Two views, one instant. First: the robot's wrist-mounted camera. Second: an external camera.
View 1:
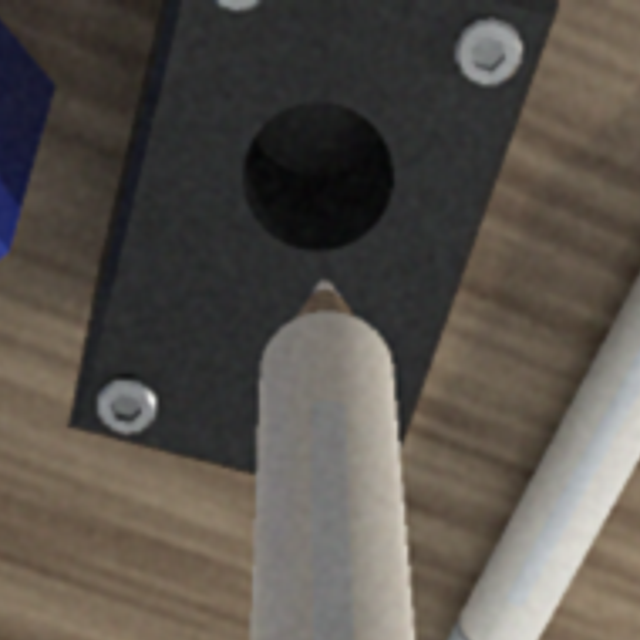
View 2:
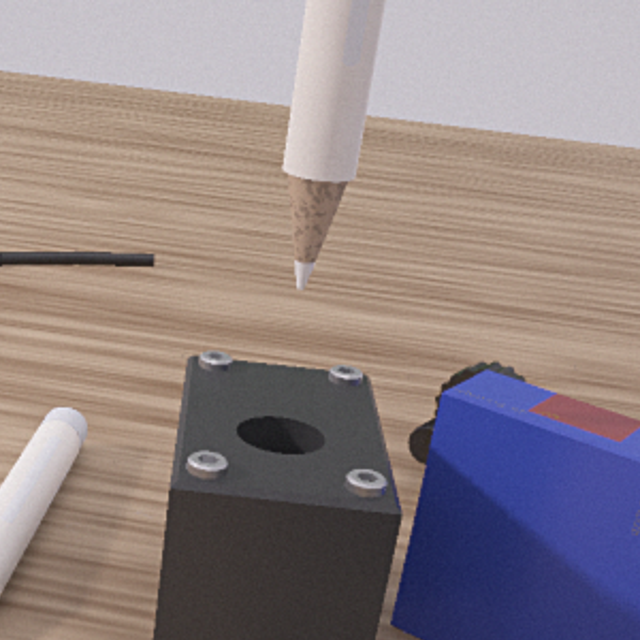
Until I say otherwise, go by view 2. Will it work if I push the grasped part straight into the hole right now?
Yes. It's lined up and straight, so guide it straight in.
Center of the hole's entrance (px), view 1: (318, 178)
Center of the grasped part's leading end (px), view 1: (324, 286)
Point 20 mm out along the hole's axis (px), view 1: (319, 258)
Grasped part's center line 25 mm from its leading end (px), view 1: (327, 410)
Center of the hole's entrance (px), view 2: (280, 434)
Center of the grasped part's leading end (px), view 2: (300, 288)
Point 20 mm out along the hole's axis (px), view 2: (298, 322)
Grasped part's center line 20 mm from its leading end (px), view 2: (320, 160)
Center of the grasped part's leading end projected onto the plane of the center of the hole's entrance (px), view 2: (278, 434)
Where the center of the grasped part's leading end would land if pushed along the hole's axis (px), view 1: (322, 181)
